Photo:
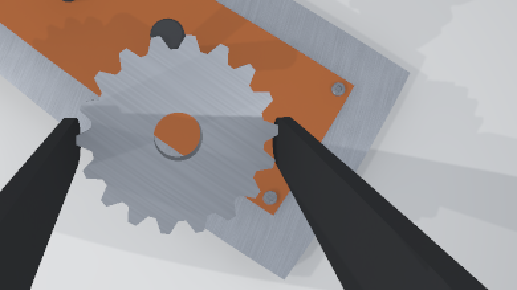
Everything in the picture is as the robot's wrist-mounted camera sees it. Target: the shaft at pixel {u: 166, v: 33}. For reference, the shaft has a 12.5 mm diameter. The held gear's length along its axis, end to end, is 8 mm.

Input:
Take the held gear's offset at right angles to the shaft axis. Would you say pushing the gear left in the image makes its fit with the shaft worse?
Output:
No
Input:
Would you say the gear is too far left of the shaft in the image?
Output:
No
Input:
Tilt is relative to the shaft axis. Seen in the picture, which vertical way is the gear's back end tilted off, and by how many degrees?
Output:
Down, 11.5°
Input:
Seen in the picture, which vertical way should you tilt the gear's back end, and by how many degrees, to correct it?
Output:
Up, 11.5°
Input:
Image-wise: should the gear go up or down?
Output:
Up
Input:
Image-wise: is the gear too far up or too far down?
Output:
Too far down
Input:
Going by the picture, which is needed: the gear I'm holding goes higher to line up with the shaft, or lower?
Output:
higher
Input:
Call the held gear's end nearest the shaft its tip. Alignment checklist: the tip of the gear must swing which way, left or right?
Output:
right
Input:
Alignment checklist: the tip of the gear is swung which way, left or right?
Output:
left
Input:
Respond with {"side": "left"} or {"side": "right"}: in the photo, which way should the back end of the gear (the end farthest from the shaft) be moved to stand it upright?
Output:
{"side": "left"}
